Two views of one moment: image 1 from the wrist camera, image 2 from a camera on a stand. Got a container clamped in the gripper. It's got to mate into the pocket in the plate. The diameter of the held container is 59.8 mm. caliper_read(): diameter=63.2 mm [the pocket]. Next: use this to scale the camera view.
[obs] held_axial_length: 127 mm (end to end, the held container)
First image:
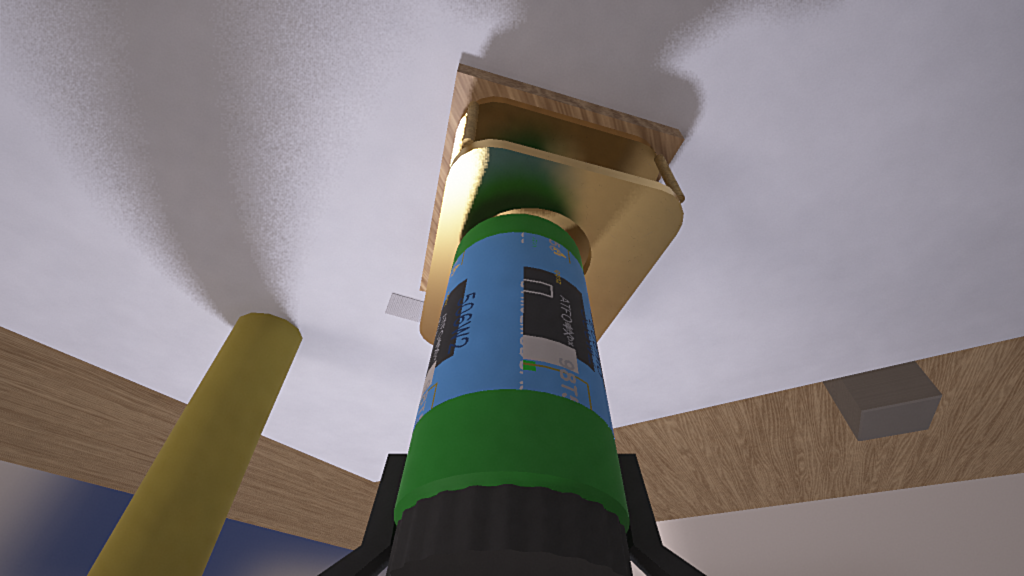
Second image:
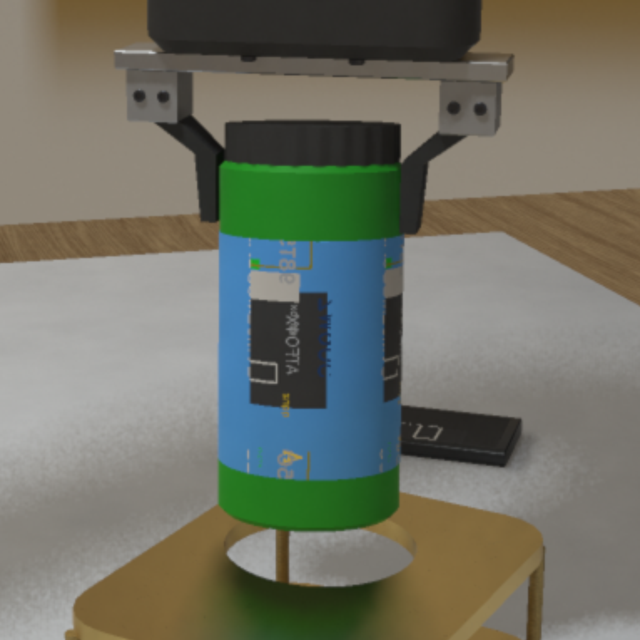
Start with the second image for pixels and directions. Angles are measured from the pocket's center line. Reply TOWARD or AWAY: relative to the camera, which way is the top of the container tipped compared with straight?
AWAY
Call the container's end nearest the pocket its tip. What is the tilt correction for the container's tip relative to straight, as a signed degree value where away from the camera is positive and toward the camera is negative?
+7°
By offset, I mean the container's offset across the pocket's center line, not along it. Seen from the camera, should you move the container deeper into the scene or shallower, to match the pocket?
Shallower
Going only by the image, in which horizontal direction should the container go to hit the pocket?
Rightward
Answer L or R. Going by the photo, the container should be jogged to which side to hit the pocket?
R
